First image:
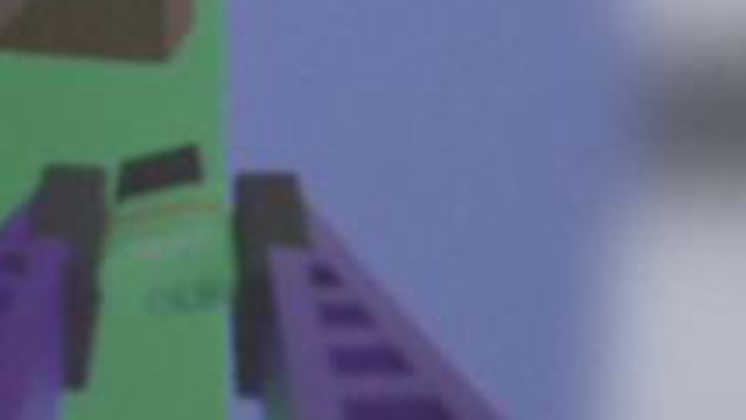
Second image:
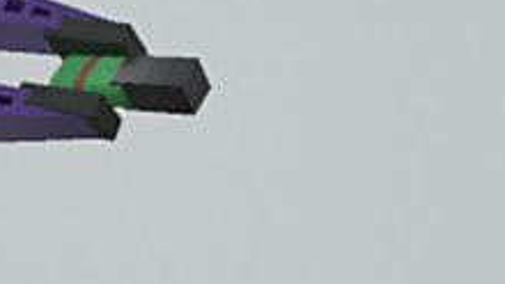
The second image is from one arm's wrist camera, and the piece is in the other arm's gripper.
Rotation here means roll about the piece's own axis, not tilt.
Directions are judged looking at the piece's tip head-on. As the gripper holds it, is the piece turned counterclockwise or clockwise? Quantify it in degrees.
clockwise, 16°

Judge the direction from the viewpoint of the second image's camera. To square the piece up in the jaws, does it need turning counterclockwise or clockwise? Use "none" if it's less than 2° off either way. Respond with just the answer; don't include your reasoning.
counterclockwise

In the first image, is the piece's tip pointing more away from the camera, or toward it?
away
